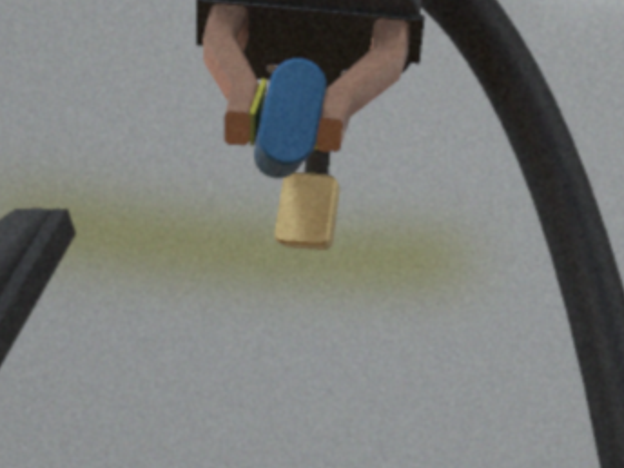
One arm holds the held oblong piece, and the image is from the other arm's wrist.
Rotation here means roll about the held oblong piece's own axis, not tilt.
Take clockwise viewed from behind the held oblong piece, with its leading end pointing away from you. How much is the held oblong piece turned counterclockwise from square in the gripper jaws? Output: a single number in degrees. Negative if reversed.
+5

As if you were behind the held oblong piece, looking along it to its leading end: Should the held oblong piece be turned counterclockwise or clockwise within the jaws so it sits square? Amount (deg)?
Clockwise, 5°

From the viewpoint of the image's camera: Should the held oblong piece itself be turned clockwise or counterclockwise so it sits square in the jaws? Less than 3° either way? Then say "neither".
Counterclockwise

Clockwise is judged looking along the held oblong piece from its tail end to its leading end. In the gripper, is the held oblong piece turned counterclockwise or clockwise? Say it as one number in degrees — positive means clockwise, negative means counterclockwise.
-5
